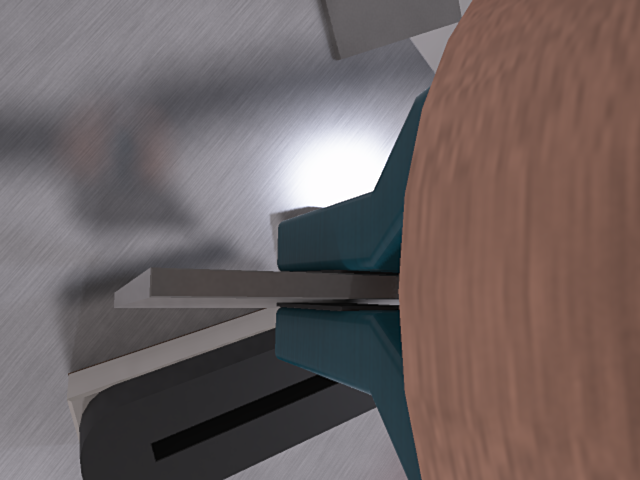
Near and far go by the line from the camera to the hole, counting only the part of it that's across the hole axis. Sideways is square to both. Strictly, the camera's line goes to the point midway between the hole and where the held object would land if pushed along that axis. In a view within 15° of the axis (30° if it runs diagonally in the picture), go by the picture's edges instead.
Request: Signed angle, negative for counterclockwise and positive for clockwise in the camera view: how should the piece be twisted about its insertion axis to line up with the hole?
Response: -18°

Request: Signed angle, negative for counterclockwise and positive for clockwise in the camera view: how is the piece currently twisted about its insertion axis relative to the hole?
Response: 18°

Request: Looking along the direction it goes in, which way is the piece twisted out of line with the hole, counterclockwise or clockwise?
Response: It's twisted 18° clockwise out of line.

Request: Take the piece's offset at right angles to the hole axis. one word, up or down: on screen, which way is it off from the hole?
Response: up

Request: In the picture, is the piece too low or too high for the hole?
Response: It's too high in the picture.

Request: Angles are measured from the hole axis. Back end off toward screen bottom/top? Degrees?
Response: Toward screen top, 3°

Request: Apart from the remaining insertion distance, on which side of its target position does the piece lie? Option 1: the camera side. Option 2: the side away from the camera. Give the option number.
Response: 1
